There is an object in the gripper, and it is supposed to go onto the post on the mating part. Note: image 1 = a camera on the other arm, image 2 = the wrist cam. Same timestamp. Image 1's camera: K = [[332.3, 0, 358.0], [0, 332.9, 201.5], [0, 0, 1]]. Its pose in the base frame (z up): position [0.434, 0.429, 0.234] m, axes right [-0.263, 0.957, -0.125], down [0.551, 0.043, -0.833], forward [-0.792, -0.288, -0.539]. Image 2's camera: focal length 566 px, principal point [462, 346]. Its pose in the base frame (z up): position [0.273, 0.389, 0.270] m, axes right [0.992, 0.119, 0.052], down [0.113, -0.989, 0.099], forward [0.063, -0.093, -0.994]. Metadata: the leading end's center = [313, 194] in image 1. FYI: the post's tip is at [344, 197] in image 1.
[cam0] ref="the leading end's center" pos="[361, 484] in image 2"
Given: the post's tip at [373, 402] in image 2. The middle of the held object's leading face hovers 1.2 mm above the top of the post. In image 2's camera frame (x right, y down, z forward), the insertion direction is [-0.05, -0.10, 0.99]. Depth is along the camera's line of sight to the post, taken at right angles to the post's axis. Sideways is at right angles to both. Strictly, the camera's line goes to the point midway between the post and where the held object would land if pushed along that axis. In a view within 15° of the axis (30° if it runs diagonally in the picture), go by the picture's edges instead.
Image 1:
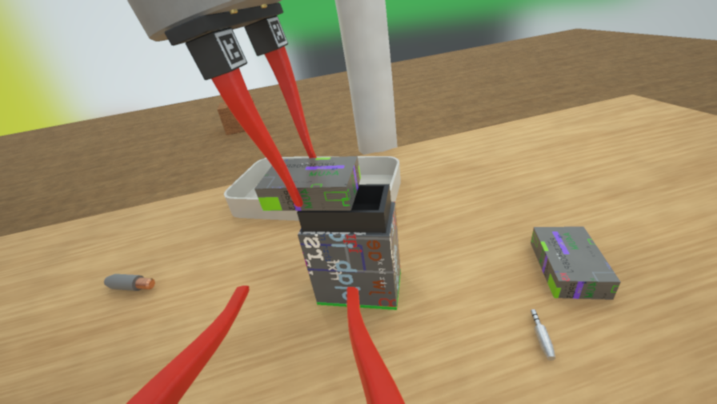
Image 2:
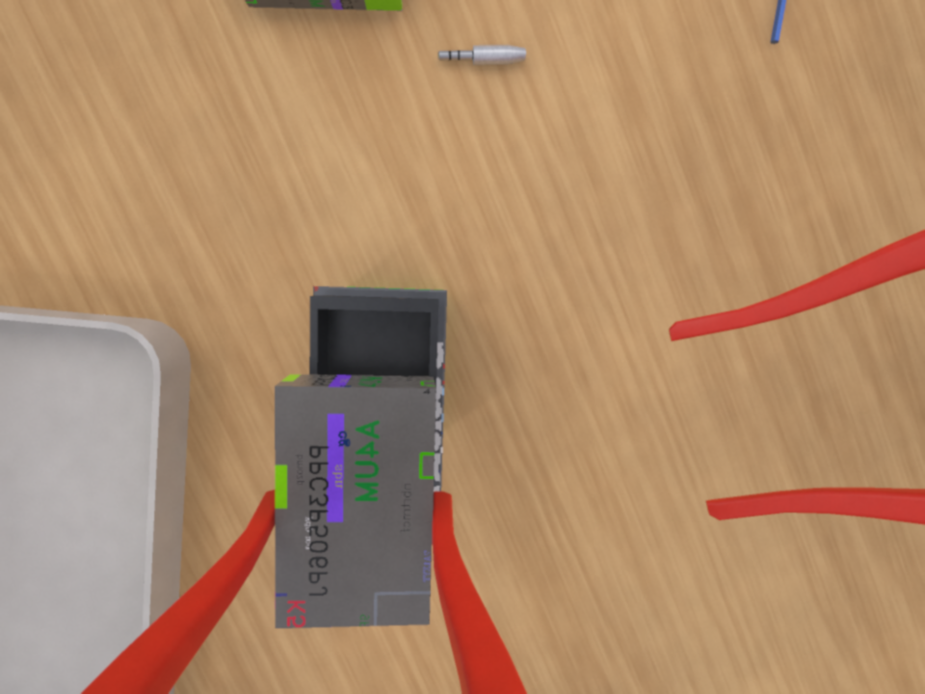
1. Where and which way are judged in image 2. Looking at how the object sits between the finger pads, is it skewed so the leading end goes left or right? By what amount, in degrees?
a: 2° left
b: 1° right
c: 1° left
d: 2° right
a

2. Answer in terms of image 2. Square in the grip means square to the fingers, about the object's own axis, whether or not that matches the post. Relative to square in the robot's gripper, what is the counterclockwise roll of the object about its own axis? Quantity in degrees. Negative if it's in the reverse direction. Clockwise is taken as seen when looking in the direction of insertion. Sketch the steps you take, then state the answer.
Across its leading end, its midline runs from [290, 484] to [430, 484]
Square in the fingers, that would run from [290, 484] to [430, 484]
So it's rolled about 0°
Answer: 0

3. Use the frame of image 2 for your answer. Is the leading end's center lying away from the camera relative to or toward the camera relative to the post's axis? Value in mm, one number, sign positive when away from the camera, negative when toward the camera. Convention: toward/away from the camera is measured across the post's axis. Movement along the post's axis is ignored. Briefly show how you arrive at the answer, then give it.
Image 2: leading end at [361, 484], post at [373, 402]
Image 1: leading end at [313, 194], post at [344, 197]
Let g be the gap along the axis, d the offset away from image 2's camera, and s the offset to the right in image 2
s ≈ 5.8 mm
In image 2 it looks 20.9 mm out along the axis: 0.22 g + 0.97 d - 0.08 s = 20.9
In image 1 it looks 5.9 mm out along the axis: 0.85 g + 0.33 d - 0.4 s = 5.9
Solving: g = 1.2 mm, d = 21.7 mm
Answer: 21.7

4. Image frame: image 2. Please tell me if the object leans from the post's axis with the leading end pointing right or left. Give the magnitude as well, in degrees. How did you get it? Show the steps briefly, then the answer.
Leading end at [361, 484]
10 mm back along its center line: [357, 497]
If it were straight, that would be at [356, 497]
The difference has a component of 1.7 px right
At about 3.96 px/mm, that's 1.7 / 3.96 = 0.4 mm
Its rear end leans asin(0.4 / 10) = 2° that way, so its leading end points left
Answer: left, 2°
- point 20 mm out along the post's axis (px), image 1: [340, 170]
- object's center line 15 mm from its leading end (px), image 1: [308, 175]
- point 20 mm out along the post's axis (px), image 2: [364, 419]
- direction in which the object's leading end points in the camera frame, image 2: [-0.09, -0.11, 0.99]
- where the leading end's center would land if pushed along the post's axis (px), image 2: [361, 482]
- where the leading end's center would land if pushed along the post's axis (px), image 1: [314, 195]

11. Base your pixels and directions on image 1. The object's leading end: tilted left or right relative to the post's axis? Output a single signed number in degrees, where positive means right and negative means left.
1
